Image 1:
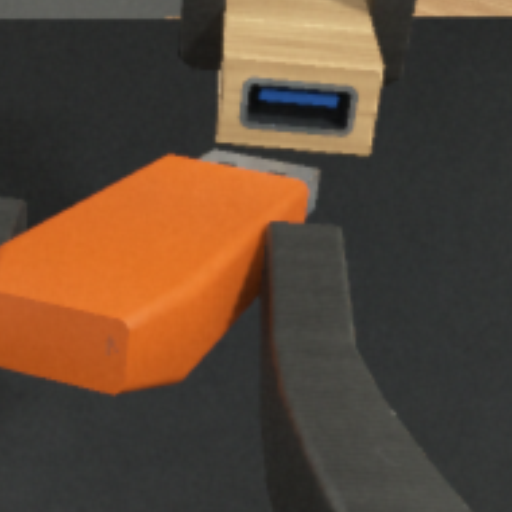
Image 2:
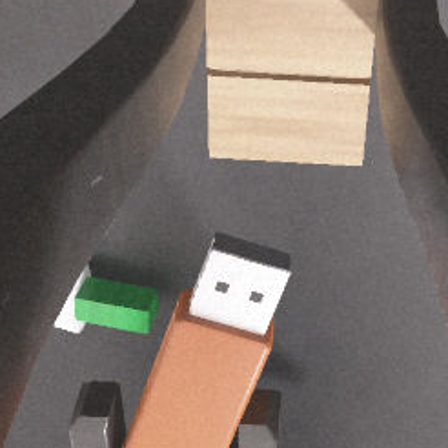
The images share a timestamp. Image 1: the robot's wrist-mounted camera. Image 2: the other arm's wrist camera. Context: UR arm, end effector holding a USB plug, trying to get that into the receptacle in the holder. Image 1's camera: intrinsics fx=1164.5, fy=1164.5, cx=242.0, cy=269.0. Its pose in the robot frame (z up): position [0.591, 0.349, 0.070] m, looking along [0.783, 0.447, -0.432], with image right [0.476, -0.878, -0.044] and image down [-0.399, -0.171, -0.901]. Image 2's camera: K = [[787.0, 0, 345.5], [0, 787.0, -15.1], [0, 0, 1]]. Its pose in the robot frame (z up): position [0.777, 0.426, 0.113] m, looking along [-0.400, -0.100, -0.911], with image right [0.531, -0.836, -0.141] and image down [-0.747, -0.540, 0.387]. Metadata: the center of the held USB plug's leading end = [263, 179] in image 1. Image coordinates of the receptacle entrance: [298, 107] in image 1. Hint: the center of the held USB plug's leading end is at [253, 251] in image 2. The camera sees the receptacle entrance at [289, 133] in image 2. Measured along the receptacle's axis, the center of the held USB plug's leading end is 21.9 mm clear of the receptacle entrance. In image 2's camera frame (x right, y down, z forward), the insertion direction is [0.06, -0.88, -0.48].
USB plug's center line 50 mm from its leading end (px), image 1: [68, 329]
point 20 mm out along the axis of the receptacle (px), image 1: [305, 178]
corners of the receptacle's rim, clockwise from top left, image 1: [249, 83], [352, 92], [346, 130], [245, 122]
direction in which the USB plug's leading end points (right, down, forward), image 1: [0.28, -0.28, 0.92]
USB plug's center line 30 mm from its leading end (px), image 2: [190, 406]
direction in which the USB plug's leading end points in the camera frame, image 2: [0.36, -0.90, -0.26]
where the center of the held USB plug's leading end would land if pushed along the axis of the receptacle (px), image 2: [254, 133]
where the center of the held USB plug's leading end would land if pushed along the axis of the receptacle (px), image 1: [261, 100]
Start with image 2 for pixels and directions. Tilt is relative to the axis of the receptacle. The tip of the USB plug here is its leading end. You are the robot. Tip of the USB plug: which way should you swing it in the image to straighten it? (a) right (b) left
b
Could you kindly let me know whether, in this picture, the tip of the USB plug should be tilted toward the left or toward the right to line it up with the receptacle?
The tip should be tilted toward the left.
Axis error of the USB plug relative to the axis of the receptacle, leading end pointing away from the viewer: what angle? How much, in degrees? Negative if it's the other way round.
+11
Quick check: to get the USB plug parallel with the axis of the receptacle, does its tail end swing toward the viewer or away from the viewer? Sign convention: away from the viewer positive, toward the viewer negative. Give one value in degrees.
+11
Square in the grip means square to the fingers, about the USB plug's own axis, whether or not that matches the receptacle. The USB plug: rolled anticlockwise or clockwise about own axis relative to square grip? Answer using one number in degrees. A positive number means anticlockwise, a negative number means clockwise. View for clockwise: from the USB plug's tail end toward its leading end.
-2
